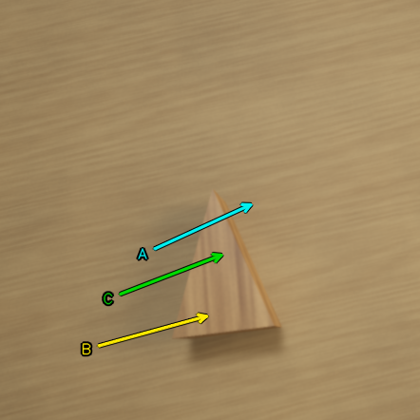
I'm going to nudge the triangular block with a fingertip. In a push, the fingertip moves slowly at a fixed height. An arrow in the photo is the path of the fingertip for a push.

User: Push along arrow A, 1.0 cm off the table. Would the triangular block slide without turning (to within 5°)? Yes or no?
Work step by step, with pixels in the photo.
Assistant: The push goes from (154, 248) to (250, 204).
In the photo, it goes mostly right.
The center of mass is at (226, 285).
The push's line passes above the center of mass.
Pushing right, above the center of mass, turns it clockwise.
Answer: No
